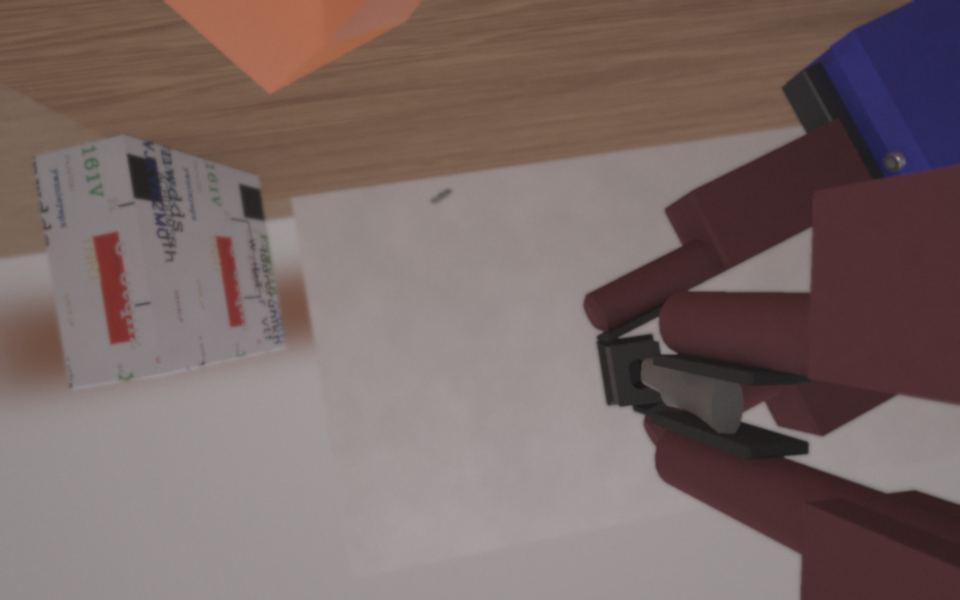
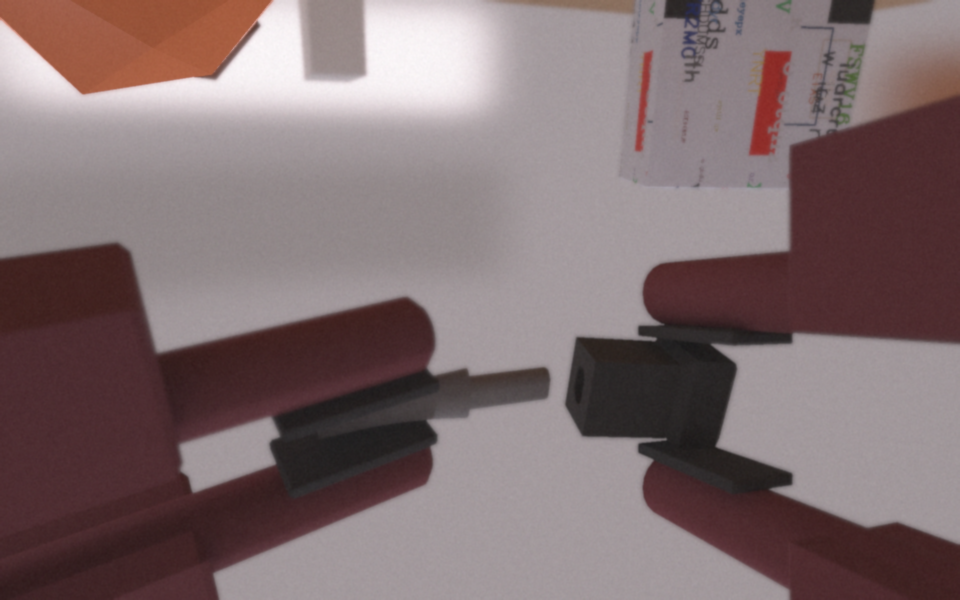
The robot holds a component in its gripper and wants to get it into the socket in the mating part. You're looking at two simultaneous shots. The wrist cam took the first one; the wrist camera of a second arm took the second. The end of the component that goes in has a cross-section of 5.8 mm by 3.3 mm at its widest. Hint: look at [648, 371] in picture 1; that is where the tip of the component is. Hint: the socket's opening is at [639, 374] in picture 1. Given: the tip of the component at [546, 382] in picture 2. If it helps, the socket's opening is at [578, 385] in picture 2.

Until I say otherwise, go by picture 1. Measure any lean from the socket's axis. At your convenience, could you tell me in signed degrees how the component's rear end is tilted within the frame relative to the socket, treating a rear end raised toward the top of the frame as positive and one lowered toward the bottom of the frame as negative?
-4.5°
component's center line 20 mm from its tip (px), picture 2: [423, 398]
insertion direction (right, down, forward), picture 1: [0.13, 0.07, 0.99]
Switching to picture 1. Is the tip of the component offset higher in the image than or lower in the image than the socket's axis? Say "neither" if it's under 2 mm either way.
neither
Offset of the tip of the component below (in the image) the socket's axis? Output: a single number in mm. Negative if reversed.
-1
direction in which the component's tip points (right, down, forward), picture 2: [0.96, -0.08, 0.27]
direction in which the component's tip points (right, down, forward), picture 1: [-0.03, -0.01, 1.00]
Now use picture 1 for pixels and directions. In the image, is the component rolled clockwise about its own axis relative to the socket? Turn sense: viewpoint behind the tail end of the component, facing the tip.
yes
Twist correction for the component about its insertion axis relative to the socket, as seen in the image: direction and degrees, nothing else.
counterclockwise 10.1°
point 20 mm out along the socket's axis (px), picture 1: [654, 381]
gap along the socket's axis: 6 mm
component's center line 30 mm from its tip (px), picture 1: [710, 398]
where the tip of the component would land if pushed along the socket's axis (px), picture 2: [581, 384]
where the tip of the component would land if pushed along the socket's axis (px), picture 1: [644, 370]
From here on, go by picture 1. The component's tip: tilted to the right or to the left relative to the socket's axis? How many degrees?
left, 9.3 degrees
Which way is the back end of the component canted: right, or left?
It's canted right.
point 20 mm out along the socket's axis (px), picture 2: [458, 380]
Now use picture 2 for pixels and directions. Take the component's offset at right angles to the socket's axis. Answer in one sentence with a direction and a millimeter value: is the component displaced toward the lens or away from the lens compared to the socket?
It is displaced 1 mm toward the lens.
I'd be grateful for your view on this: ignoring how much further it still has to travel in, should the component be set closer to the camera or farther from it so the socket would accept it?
farther
